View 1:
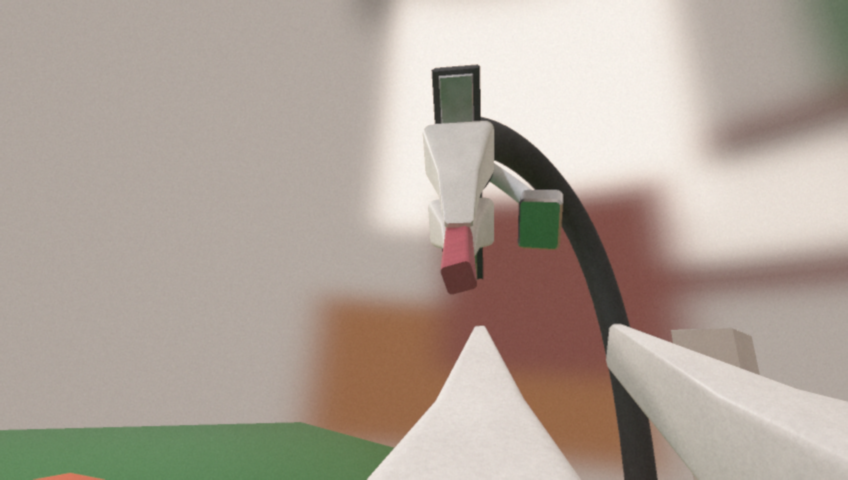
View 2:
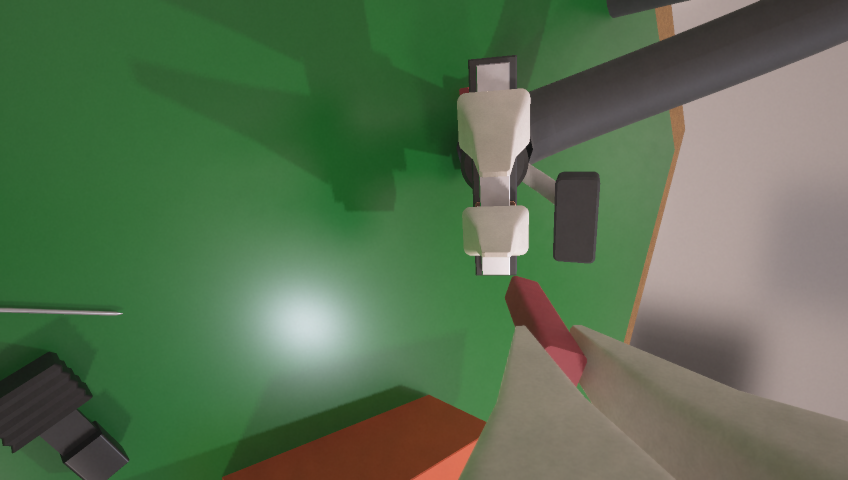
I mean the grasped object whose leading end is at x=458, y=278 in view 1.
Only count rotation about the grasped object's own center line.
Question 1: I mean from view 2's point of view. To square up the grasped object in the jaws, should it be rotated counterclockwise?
Yes
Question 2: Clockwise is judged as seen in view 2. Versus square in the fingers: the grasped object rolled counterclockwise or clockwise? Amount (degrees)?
16° clockwise
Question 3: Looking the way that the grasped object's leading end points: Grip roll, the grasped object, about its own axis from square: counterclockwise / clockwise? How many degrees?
16° clockwise
